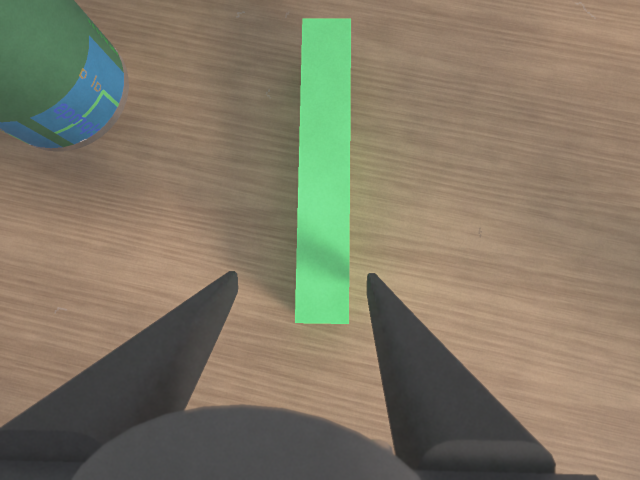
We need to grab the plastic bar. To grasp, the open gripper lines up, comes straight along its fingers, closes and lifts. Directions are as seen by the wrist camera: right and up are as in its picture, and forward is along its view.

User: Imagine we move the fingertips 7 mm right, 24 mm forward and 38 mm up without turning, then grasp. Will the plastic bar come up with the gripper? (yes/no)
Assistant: yes

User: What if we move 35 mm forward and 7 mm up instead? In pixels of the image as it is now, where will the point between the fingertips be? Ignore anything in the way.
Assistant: [305, 259]

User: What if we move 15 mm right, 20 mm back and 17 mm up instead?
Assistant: [344, 238]
